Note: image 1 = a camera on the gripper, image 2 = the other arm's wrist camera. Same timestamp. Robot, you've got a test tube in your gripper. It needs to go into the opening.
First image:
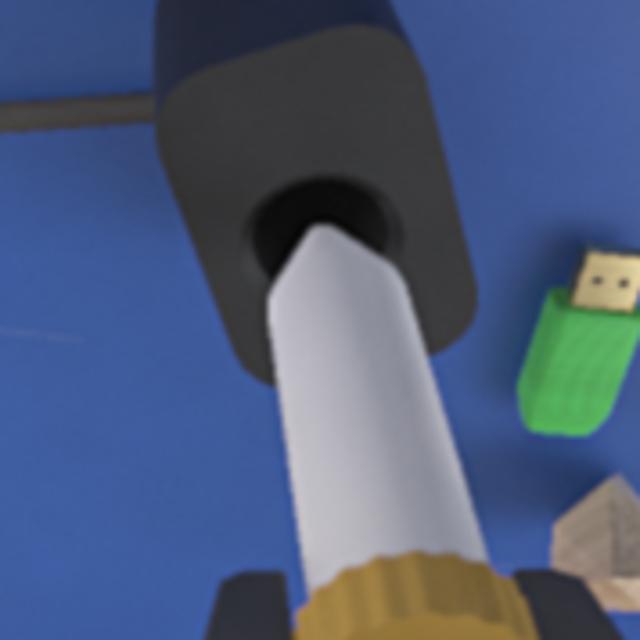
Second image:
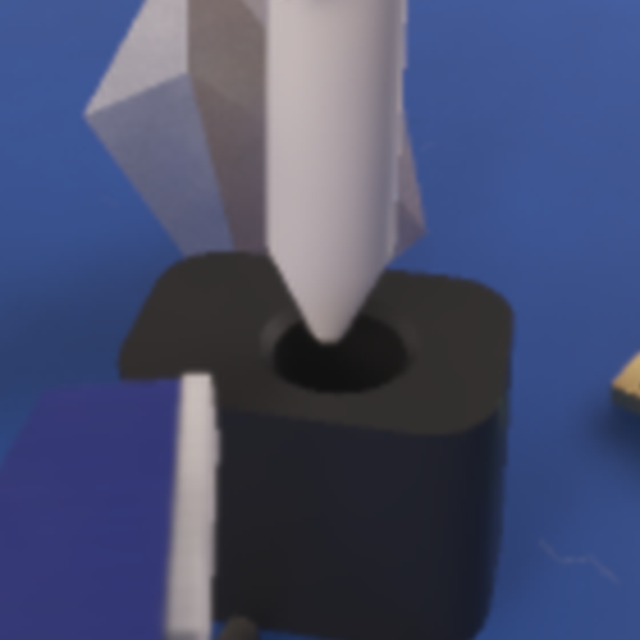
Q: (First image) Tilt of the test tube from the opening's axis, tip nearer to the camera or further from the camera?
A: Nearer
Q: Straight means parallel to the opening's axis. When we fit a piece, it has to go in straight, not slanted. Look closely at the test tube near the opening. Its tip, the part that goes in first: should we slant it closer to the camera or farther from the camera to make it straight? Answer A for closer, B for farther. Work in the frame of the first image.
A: B
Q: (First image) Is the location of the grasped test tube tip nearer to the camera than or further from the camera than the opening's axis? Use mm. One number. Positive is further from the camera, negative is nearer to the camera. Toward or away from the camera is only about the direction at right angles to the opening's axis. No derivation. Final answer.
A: -1.8
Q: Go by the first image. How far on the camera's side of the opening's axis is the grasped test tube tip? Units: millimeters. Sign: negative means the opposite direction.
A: 1.8
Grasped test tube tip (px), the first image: (322, 239)
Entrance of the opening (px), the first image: (321, 245)
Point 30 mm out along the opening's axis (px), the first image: (349, 362)
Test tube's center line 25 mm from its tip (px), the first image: (345, 340)
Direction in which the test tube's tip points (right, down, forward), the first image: [0.00, -0.55, 0.83]
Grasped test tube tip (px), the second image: (328, 331)
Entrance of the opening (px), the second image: (339, 342)
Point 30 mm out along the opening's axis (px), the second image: (338, 179)
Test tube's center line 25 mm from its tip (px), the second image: (332, 199)
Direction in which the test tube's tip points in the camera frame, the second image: [-0.02, 0.87, 0.49]
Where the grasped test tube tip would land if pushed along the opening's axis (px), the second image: (328, 338)
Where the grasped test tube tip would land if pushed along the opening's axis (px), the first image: (321, 234)
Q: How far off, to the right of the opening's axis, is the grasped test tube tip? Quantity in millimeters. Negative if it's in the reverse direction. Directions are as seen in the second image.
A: -1.7
